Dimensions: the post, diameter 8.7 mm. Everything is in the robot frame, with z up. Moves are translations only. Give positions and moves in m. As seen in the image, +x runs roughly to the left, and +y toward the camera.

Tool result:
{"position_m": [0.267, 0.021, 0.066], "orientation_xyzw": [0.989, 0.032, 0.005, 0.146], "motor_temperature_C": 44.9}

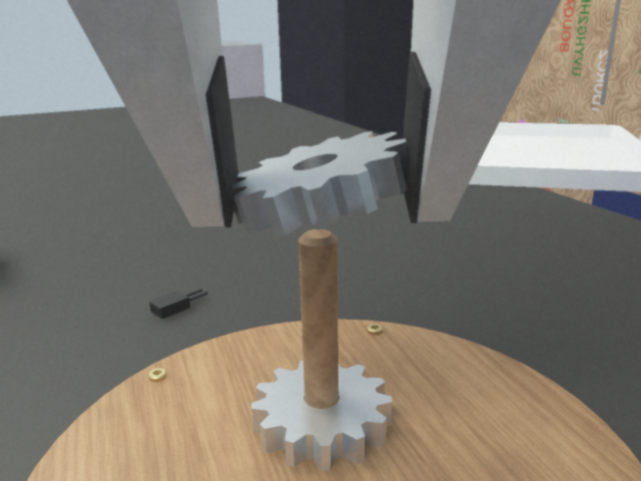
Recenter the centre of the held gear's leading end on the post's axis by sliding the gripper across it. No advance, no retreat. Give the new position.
[0.269, 0.009, 0.066]
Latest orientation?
[0.989, 0.032, 0.005, 0.146]
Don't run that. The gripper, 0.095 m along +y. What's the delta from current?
[0.000, 0.095, 0.000]
